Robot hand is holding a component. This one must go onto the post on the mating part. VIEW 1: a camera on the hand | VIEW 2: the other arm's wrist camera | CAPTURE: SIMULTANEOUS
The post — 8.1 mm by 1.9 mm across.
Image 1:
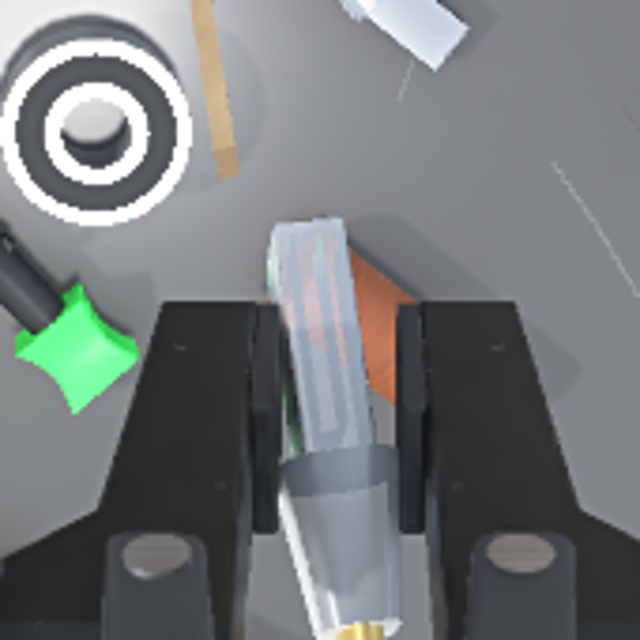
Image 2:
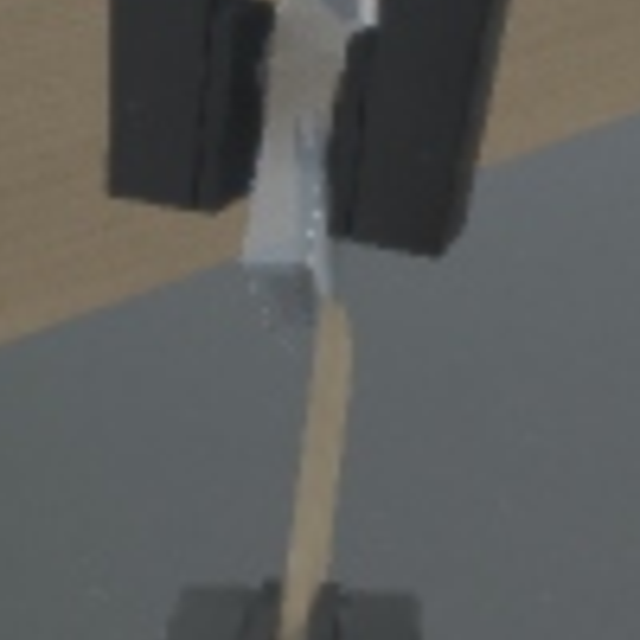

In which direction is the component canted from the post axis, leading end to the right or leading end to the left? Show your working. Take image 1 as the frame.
Leading end at [303, 243]
30 mm back along its center line: [349, 569]
If it were straight, that would be at [359, 571]
The difference has a component of 9.5 px to the left
At about 11.6 px/mm, that's 9.5 / 11.6 = 0.8 mm
Its back end leans asin(0.8 / 30) = 2° that way, so its leading end points to the right
=> right
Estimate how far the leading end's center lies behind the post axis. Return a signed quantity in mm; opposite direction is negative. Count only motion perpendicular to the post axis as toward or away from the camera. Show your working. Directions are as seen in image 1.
Image 1: leading end at [303, 243], post at [226, 163]
Image 2: leading end at [289, 300], post at [337, 328]
Let g be the gap along the axis, d the offset away from image 1's camera, and s the offset to the right in image 1
s ≈ 5.6 mm
In image 1 it looks 8.2 mm out along the axis: 0.95 g + 0.32 d - 0.01 s = 8.2
In image 2 it looks 2.0 mm out along the axis: 0.84 g - 0.53 d - 0.07 s = 2.0
Solving: g = 6.7 mm, d = 6.0 mm
=> 6.0
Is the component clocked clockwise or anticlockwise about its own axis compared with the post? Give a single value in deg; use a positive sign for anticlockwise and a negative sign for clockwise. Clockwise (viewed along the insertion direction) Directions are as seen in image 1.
-6
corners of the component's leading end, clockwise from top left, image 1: [272, 221], [343, 214], [331, 264], [265, 271]
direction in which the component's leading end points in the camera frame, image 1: [-0.14, -0.95, 0.30]
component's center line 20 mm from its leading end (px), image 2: [317, 118]
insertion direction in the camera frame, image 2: [-0.04, 0.88, -0.48]
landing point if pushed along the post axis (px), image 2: [280, 363]
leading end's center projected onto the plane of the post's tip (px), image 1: [291, 174]
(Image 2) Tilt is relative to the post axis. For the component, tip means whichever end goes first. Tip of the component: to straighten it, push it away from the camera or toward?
Toward
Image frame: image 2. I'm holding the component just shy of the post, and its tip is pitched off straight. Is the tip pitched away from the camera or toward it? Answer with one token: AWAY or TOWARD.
AWAY
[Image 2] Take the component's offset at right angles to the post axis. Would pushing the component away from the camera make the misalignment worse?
Yes
